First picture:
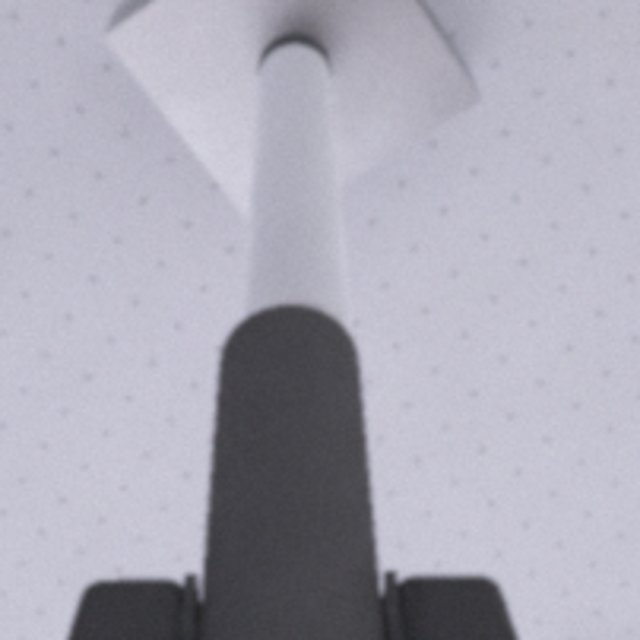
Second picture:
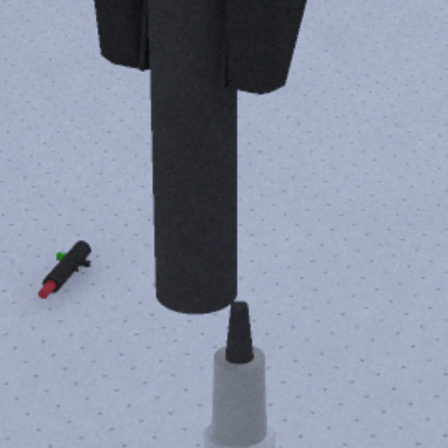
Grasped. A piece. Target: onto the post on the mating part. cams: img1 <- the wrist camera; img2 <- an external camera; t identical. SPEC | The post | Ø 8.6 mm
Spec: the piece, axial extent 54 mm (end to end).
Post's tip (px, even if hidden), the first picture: (298, 454)
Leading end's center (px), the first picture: (289, 365)
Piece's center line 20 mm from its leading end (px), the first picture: (290, 499)
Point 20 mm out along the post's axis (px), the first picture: (301, 585)
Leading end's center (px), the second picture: (196, 295)
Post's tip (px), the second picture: (239, 305)
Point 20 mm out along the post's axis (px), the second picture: (239, 181)
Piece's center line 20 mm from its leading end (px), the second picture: (194, 163)
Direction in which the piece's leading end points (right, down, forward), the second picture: [-0.01, 0.90, 0.44]
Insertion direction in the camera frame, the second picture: [-0.01, 0.90, 0.44]
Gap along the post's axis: 8 mm
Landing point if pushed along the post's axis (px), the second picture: (197, 346)
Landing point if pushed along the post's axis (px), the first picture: (289, 321)

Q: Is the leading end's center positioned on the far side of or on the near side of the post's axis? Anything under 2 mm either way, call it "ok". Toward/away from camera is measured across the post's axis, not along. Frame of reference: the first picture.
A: Near side

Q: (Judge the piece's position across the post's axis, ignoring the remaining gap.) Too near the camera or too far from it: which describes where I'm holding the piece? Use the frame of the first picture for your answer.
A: Too near the camera.

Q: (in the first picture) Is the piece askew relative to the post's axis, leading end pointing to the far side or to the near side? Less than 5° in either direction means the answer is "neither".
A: neither

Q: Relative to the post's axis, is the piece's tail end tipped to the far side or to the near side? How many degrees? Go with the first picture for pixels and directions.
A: 0°

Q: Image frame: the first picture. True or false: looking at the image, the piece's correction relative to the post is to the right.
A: True

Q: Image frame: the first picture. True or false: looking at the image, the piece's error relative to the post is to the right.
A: False
